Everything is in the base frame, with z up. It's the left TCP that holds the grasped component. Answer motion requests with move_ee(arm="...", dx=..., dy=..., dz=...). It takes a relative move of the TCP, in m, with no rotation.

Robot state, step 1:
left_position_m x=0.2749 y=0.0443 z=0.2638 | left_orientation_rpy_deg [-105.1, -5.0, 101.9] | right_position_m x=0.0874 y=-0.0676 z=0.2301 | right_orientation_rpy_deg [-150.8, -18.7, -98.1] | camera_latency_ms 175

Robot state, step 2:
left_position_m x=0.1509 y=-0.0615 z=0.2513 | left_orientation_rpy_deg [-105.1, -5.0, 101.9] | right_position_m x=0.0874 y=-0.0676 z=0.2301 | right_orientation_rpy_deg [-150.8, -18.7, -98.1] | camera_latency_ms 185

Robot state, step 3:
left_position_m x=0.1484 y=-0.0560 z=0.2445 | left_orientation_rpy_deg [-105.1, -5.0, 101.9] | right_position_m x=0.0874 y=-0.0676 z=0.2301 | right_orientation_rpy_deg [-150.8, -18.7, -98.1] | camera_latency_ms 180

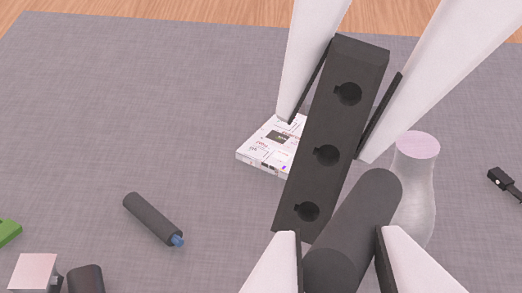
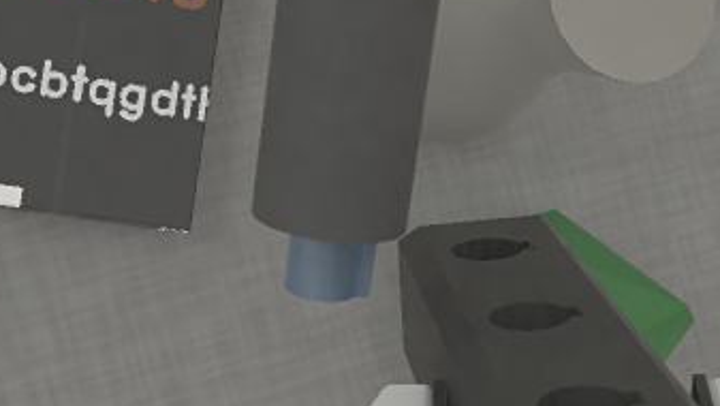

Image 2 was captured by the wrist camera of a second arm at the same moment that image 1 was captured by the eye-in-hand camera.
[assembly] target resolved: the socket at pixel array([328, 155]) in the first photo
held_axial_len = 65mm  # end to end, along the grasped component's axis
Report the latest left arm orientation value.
[-105.1, -5.0, 101.9]

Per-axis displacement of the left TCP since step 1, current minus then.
x=-0.1265 y=-0.1003 z=-0.0193
